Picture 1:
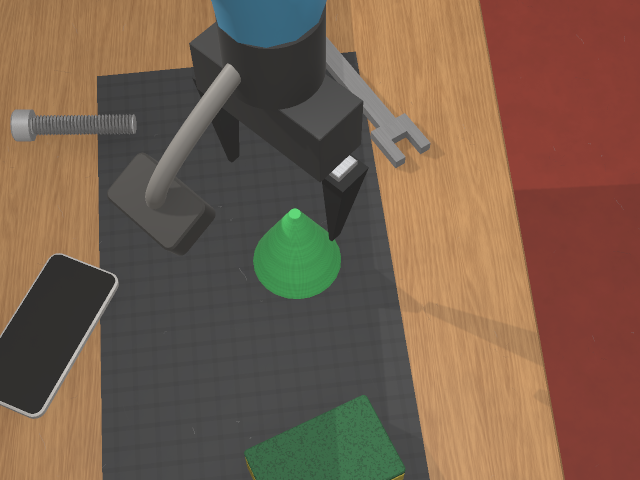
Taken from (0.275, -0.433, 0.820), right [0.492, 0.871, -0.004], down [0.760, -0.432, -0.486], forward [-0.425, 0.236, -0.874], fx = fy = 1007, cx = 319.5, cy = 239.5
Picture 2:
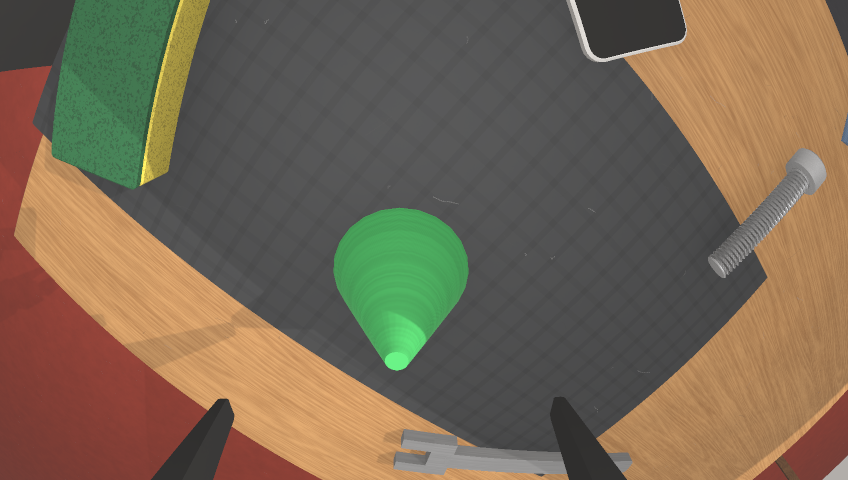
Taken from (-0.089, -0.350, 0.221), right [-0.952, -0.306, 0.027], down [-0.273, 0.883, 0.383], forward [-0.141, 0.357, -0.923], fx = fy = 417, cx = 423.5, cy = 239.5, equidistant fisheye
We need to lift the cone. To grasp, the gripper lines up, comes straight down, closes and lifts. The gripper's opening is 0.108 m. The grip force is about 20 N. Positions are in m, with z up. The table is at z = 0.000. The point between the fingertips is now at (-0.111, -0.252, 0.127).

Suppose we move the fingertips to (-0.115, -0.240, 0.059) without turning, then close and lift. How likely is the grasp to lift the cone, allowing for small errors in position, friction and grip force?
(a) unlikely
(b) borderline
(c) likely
c
